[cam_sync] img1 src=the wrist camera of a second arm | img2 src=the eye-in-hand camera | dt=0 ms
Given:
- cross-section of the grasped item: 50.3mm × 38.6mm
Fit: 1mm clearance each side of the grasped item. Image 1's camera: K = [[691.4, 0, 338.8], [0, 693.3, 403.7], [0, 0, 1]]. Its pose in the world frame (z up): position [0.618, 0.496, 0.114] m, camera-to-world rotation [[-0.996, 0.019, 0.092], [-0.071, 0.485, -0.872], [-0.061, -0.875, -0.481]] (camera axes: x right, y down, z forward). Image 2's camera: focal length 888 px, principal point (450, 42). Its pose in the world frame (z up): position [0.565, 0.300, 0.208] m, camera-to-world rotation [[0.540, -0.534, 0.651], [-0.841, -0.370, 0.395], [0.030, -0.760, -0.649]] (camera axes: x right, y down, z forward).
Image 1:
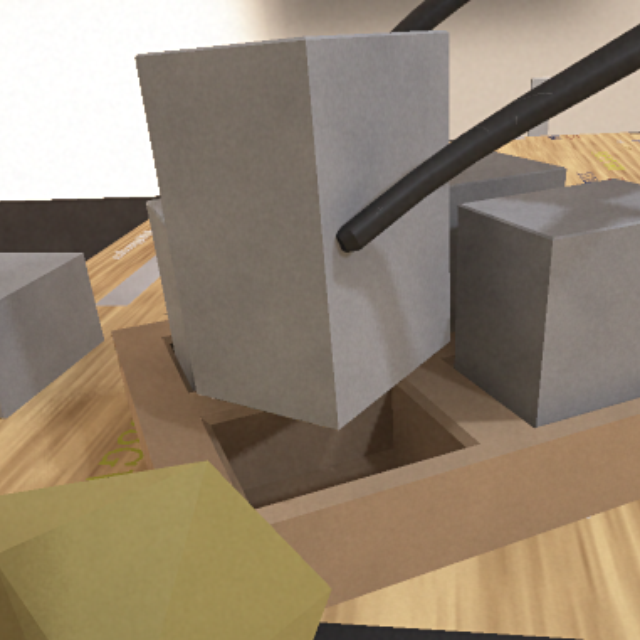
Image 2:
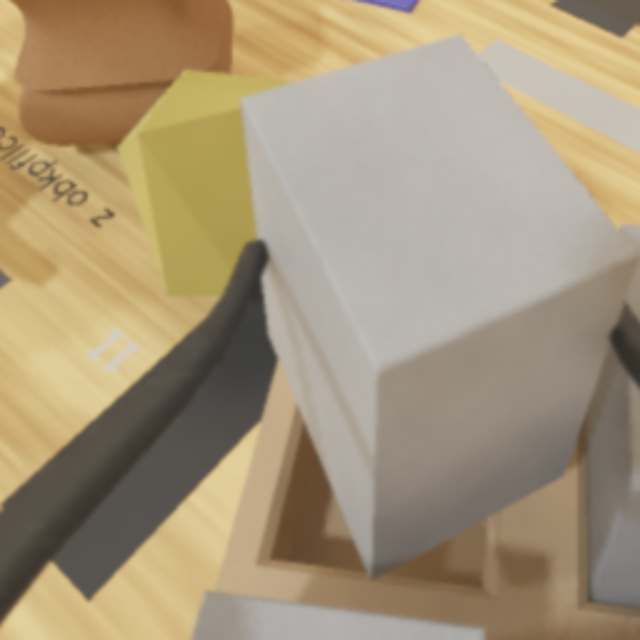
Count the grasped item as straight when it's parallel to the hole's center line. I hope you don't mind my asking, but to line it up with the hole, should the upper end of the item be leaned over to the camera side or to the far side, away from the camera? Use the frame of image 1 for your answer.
Camera side
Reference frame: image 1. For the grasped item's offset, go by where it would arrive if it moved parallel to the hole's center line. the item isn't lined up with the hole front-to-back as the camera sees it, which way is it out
back, away from the camera
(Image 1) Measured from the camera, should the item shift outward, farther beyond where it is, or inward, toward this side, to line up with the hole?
Inward
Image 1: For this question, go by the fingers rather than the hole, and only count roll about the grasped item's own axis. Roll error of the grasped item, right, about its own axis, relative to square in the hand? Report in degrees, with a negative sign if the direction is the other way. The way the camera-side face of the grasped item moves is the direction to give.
28
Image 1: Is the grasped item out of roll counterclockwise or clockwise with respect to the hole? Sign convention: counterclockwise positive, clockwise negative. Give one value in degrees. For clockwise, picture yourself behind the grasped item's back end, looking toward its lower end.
34
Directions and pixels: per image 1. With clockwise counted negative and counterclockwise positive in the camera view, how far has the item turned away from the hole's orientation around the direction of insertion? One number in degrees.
+34°
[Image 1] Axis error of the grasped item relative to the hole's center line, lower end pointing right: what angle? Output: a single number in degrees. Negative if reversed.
1
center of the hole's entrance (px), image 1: (332, 429)
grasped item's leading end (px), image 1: (329, 367)
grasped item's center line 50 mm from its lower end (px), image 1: (310, 144)
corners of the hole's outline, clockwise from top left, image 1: (209, 418), (391, 373), (468, 441), (252, 504)
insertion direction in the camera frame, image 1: [0.06, 0.87, 0.48]
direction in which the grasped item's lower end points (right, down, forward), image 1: [0.07, 0.89, 0.45]
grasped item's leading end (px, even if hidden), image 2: (409, 403)
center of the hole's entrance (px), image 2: (398, 432)
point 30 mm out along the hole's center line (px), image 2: (396, 355)
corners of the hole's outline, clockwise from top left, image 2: (328, 311), (504, 331), (485, 584), (268, 555)
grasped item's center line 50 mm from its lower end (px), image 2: (421, 248)
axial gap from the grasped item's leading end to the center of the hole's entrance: 15.3 mm
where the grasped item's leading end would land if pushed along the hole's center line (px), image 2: (409, 440)
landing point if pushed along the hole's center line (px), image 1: (333, 423)
